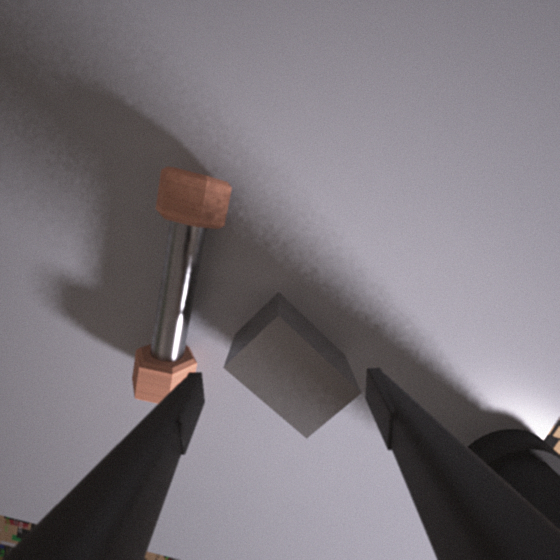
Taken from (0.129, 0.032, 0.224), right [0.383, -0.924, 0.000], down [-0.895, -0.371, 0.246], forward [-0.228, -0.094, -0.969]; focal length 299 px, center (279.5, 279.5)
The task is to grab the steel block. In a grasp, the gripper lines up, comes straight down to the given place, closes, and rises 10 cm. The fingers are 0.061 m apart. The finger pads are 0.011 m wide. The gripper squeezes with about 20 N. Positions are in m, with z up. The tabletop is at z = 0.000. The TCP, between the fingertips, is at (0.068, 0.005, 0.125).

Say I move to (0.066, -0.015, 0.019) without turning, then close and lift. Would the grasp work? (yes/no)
no
